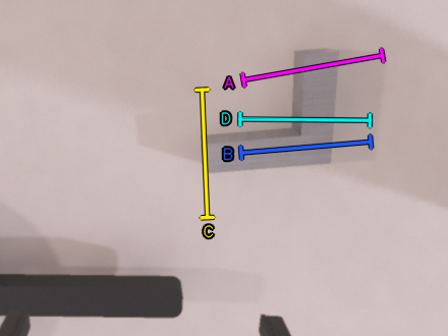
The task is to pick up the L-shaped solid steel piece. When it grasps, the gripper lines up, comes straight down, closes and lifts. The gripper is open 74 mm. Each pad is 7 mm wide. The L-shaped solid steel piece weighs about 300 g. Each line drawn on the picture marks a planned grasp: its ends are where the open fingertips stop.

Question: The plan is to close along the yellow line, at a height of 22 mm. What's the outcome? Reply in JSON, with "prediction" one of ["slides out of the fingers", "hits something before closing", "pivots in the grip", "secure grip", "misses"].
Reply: {"prediction": "misses"}
